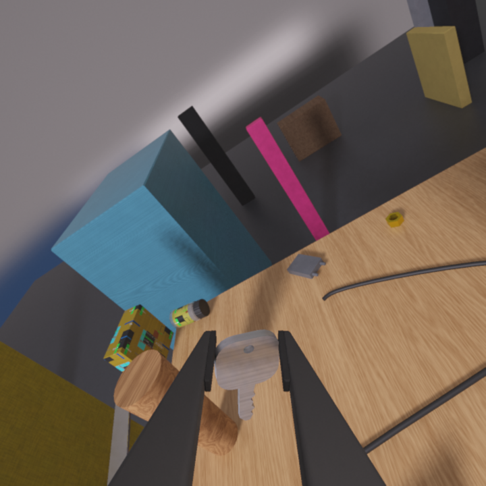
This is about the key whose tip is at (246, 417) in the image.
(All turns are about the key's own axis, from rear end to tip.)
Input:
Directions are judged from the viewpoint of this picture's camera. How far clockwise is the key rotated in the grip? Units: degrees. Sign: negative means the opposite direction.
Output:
-17

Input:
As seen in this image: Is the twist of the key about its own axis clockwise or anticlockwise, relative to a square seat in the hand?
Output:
Anticlockwise

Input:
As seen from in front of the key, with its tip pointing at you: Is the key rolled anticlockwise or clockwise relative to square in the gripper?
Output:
Clockwise

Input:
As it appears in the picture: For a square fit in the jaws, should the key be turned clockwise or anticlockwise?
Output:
Clockwise
